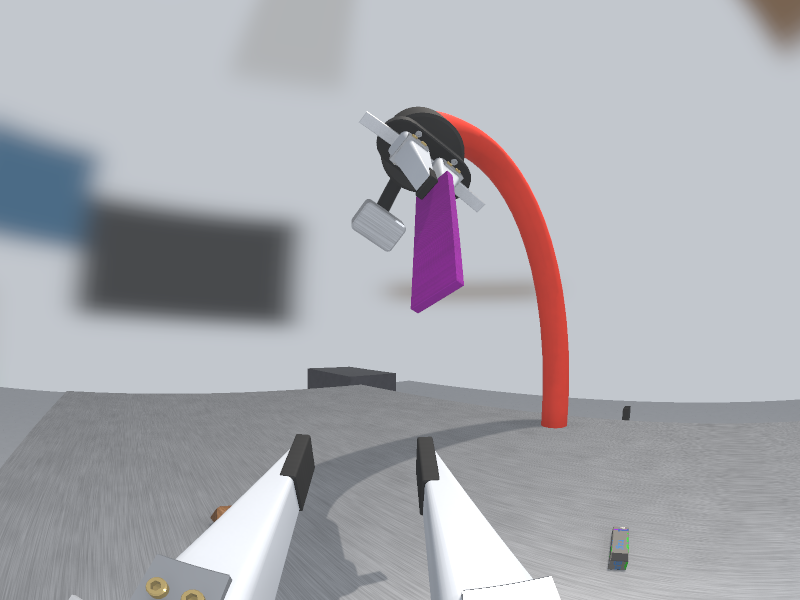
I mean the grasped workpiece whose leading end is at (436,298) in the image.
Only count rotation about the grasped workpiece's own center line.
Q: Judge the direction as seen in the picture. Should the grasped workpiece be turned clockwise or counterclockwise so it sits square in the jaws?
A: counterclockwise

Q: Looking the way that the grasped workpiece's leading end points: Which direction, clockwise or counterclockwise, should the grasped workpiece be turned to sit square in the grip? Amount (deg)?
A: clockwise, 5°

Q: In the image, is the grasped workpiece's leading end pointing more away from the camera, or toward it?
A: toward

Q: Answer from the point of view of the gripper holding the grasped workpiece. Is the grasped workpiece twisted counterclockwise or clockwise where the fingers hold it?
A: counterclockwise

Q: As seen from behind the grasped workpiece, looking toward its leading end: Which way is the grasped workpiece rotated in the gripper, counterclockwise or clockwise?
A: counterclockwise
